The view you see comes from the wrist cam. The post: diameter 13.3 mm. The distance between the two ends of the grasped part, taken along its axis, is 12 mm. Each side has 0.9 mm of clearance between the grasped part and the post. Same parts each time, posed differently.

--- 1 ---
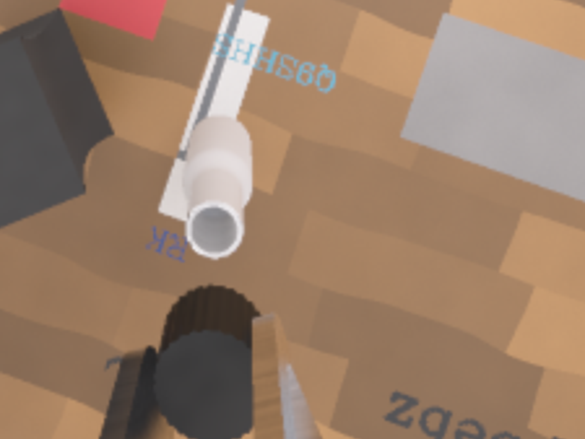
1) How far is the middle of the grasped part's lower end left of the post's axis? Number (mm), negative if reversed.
-1.4
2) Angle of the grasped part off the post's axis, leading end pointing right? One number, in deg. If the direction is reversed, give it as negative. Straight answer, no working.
+1.5
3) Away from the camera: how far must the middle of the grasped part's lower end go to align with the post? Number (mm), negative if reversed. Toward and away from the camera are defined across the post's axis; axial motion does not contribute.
-3.0
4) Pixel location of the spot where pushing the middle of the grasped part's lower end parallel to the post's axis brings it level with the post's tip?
(219, 243)
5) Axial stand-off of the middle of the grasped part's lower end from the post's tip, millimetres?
29.2 mm

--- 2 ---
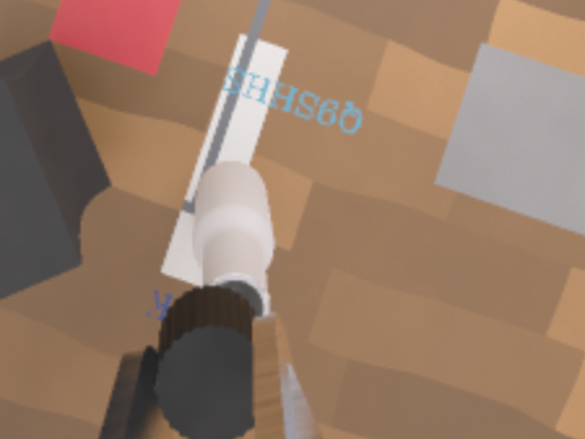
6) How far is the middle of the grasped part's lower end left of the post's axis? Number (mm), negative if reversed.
+4.7
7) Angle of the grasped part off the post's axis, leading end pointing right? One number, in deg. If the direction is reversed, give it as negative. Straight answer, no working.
-2.7
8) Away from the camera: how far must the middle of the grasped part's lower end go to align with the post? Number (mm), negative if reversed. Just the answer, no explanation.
-1.0
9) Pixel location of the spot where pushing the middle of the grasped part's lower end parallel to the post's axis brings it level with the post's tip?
(211, 313)
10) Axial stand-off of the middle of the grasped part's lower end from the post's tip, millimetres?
6.7 mm
